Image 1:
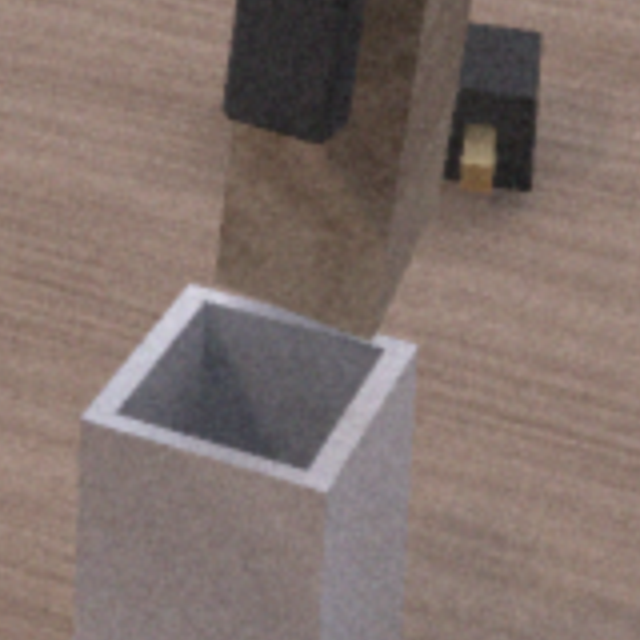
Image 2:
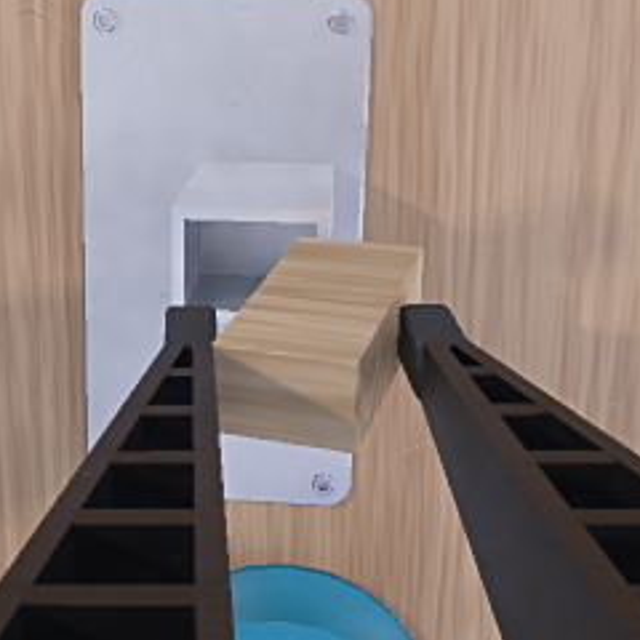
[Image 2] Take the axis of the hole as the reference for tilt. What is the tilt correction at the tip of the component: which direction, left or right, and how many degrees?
Left, 14°
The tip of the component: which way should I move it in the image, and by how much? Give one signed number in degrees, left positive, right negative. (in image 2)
14°
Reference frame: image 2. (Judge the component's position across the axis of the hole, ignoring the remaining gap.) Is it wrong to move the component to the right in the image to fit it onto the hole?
Yes
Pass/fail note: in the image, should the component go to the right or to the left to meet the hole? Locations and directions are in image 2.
To the left
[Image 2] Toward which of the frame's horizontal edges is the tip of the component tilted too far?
Toward the top edge
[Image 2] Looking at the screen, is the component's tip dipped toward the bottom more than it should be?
No
